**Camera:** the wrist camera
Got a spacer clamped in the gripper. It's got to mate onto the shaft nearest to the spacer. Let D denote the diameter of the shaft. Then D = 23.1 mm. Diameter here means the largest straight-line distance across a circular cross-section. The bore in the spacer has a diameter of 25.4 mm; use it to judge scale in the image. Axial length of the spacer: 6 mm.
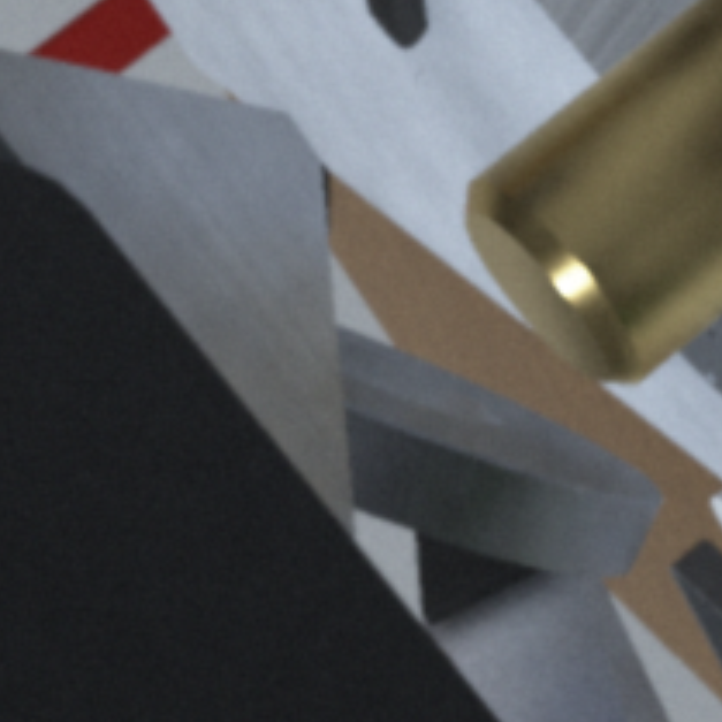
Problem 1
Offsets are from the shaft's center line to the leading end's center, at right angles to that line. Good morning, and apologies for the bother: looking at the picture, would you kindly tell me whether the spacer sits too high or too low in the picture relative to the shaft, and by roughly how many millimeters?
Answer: Too high, by 4.7 mm

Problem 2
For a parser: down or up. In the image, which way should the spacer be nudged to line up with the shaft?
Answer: down

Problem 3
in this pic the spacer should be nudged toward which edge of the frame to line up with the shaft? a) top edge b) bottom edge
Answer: b

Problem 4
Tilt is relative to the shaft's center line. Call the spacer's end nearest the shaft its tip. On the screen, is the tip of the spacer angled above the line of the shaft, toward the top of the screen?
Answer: Yes

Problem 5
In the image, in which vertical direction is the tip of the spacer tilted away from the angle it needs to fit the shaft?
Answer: Up

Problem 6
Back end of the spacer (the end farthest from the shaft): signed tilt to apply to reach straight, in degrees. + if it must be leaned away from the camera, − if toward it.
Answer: -13°

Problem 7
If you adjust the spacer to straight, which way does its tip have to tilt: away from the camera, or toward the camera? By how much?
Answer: Away from the camera, 13 degrees

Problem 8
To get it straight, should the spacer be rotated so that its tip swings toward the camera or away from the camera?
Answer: Away from the camera
